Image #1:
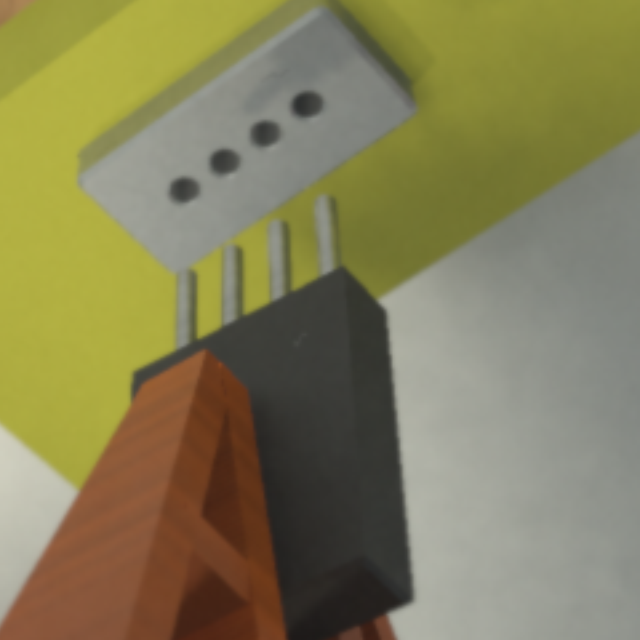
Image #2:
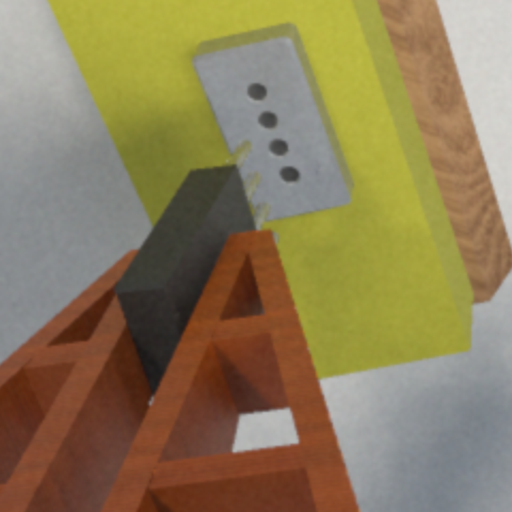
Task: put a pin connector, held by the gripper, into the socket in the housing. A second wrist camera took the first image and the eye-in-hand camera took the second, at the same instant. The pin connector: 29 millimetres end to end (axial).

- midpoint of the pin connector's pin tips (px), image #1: (255, 240)
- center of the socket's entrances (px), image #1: (245, 149)
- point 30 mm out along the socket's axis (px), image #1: (271, 461)
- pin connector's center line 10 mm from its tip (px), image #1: (257, 359)
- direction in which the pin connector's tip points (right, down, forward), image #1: [0.01, -0.62, 0.78]
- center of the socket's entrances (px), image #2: (273, 135)
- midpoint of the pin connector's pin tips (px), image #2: (259, 192)
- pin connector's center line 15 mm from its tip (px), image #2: (216, 273)
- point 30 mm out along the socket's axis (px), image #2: (221, 313)
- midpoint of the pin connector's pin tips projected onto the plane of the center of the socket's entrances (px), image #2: (275, 136)
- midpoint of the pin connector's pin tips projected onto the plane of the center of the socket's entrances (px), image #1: (247, 145)
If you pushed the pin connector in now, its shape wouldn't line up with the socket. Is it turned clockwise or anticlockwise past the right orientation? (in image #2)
It's turned clockwise past it.
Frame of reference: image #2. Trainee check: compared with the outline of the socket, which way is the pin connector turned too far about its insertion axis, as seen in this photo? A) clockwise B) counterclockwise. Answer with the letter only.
A
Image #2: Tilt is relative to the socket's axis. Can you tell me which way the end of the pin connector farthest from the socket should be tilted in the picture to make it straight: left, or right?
Right
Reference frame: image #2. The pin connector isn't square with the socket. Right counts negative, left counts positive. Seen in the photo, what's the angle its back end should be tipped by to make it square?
-7°
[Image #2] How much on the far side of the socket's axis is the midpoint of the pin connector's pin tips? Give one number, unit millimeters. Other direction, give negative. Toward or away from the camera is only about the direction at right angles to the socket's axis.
0.1
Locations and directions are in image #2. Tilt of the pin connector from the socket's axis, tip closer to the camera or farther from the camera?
farther
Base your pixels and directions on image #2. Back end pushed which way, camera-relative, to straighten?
Away from the camera.
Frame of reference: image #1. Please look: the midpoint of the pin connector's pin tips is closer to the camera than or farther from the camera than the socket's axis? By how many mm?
0.3 mm closer
